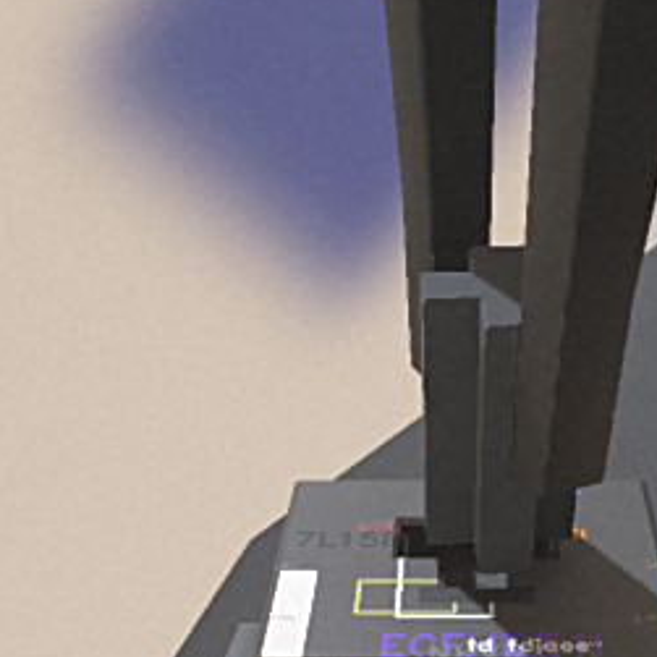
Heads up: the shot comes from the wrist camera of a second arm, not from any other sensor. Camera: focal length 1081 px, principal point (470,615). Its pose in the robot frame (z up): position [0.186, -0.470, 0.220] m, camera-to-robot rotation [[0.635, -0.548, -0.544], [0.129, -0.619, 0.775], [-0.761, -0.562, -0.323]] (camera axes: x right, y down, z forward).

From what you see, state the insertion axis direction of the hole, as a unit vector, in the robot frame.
[-0.77, 0.00, -0.64]
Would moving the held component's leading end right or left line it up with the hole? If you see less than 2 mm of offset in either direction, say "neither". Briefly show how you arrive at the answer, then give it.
Tip at (497,527), hole at (475,537)
Gap along the axis ≈ 2.4 mm
Pushed straight in, it lands at (497,540)
Its miss has a component of 21.5 px right
Scale that way ≈ 6.69 px/mm
Offset = 21.5 / 6.69 = 3.2 mm
Answer: left
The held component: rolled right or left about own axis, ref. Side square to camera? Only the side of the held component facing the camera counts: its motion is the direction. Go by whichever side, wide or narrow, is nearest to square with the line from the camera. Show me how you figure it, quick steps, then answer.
Across its tip, its midline runs from (428,530) to (565,524)
Square to the camera, that would run from (428,524) to (565,530)
So it's rolled about 7° right
Answer: right
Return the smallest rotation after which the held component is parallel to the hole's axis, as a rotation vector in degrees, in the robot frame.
[-4, -2, 4]
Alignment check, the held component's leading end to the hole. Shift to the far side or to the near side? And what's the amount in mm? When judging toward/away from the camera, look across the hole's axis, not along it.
far side, 0.9 mm
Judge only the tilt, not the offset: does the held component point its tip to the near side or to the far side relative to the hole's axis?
far side
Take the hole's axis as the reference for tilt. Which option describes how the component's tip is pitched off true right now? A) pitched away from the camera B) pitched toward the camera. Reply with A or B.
A
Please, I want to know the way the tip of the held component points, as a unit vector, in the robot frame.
[-0.78, 0.10, -0.62]
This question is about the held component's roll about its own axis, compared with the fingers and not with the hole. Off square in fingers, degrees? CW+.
+21°
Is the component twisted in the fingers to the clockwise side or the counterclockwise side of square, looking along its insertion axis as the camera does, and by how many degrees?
the clockwise side, 21 degrees
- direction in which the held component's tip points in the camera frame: [-0.02, 0.72, 0.70]
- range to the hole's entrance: 16.2 cm
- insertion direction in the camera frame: [0.00, 0.78, 0.62]
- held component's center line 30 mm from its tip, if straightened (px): (500,336)
